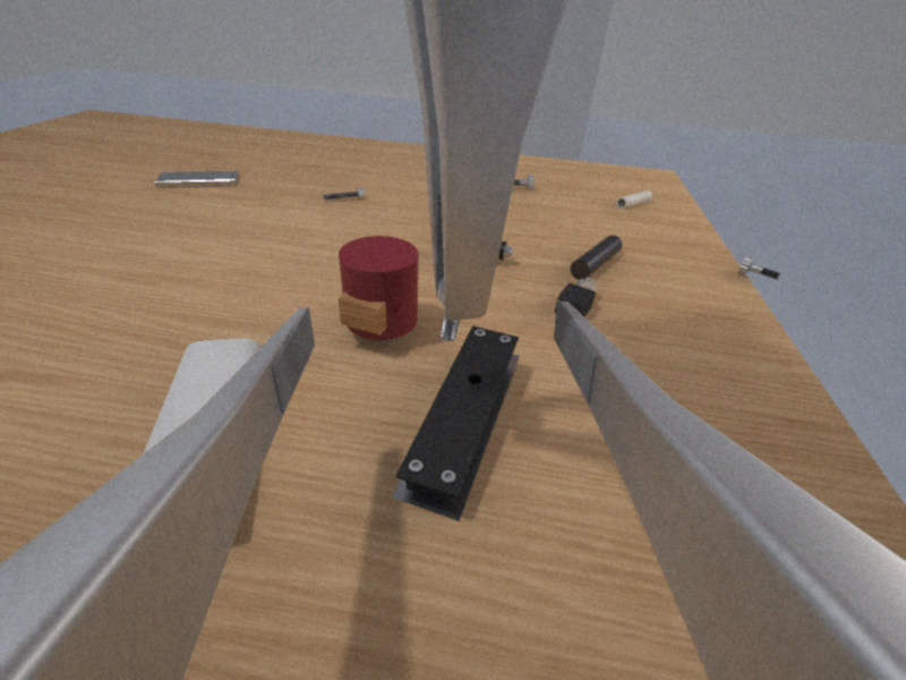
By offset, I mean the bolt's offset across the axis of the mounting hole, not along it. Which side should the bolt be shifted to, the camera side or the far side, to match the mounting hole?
The far side, 3.9 mm.

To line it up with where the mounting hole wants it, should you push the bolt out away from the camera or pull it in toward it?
Push out

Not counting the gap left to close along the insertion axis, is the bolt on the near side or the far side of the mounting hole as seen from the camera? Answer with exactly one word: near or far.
near

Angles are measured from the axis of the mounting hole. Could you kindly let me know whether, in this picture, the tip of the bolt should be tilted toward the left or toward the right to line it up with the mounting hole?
The tip should be tilted toward the right.

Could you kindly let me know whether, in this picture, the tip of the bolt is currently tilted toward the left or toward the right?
The tip is tilted toward the left.

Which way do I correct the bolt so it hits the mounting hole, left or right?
right

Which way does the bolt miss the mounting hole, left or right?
left

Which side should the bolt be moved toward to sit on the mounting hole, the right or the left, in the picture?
right
